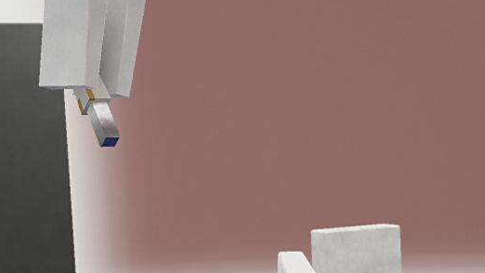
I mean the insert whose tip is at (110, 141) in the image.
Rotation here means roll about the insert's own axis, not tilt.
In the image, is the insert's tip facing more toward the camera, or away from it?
toward
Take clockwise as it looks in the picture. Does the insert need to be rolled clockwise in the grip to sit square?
yes
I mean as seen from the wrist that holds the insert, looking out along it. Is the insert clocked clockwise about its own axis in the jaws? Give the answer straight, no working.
yes
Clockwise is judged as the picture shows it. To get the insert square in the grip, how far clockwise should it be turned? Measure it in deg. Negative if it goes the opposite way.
19.1
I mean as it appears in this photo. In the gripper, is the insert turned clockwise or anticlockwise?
anticlockwise
